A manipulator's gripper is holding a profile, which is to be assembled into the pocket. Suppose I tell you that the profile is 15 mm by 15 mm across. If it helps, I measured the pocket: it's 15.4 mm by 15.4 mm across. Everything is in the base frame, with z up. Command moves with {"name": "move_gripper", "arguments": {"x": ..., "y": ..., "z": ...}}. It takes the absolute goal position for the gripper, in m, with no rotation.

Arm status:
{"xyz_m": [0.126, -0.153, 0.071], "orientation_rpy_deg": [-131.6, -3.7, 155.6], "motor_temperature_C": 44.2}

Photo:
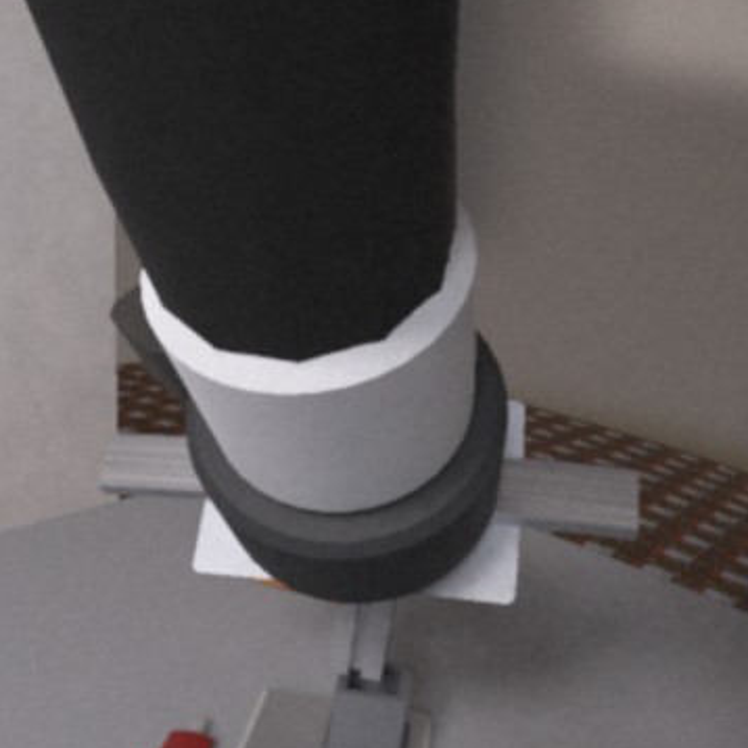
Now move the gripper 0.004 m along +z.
{"name": "move_gripper", "arguments": {"x": 0.126, "y": -0.153, "z": 0.075}}
